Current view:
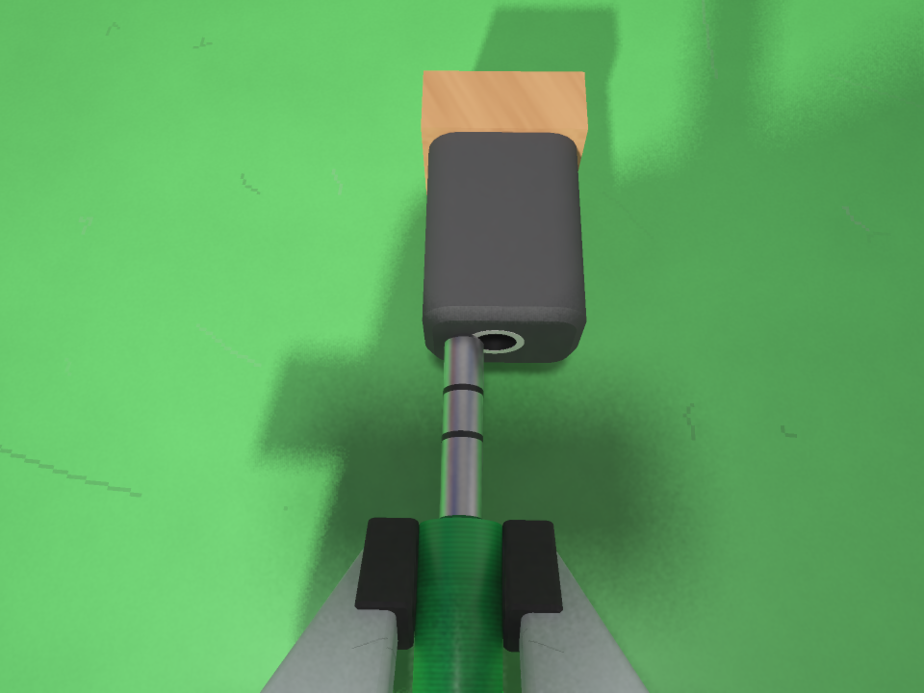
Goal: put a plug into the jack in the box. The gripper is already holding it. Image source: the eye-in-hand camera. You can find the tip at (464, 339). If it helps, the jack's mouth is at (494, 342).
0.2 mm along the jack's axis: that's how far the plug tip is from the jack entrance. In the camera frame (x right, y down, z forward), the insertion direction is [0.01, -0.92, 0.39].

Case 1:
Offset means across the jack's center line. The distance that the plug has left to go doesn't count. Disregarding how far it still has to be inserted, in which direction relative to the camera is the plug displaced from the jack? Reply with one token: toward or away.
toward

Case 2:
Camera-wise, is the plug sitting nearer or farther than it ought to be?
nearer

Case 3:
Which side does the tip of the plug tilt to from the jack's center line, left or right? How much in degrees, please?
Right, 0.2°

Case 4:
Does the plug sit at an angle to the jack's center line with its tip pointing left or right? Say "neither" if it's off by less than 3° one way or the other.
neither

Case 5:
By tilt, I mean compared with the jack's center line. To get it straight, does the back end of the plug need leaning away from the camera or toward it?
Away from the camera

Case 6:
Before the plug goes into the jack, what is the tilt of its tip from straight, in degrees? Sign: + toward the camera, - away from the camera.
-1.8°

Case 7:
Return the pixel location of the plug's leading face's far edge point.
(464, 345)

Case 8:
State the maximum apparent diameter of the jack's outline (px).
43 px

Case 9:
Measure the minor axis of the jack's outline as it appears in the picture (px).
17 px

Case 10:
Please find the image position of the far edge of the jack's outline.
(494, 350)

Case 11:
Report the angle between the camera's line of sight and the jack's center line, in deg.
66.9°

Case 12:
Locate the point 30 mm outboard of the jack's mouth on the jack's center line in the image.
(495, 527)

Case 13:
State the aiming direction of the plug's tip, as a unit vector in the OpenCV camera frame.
[0.02, -0.91, 0.42]

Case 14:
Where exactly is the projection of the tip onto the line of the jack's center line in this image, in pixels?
(494, 343)

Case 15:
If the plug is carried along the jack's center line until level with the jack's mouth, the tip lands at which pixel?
(464, 338)

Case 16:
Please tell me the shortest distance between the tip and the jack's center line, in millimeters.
5 mm
